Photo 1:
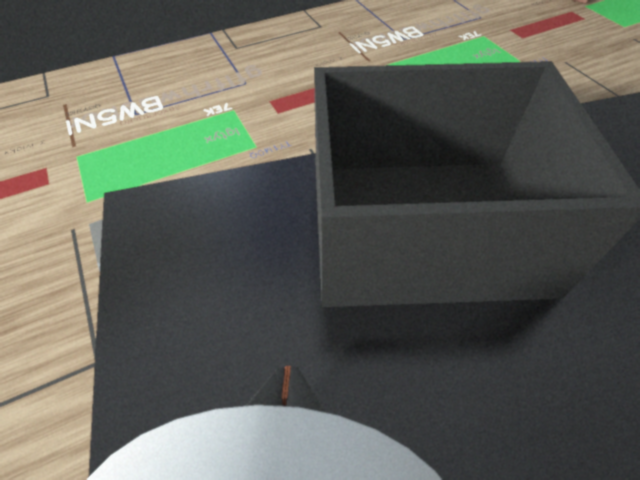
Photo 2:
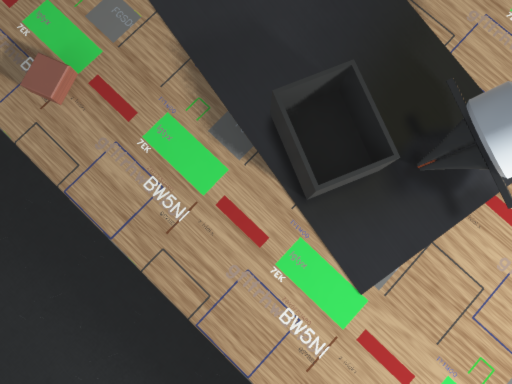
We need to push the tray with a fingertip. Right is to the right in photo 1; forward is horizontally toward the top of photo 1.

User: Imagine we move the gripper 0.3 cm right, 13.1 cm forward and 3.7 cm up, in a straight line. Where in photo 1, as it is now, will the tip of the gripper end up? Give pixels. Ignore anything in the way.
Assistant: (304, 58)

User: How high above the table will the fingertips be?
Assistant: 4.8 cm

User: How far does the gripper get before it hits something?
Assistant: About 4.5 cm
